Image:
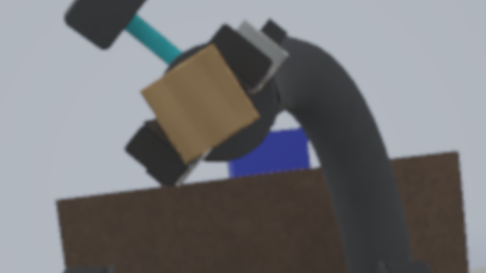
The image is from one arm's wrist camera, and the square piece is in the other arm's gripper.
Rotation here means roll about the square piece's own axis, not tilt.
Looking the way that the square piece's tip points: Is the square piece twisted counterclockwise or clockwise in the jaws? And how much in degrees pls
counterclockwise, 18.5°

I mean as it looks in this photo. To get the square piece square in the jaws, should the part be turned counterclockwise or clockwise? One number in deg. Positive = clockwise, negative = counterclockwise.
-18.5

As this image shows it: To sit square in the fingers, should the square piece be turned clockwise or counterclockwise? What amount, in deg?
counterclockwise, 18.5°

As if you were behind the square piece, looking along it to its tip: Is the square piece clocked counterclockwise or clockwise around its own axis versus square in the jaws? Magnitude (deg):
counterclockwise, 18.5°
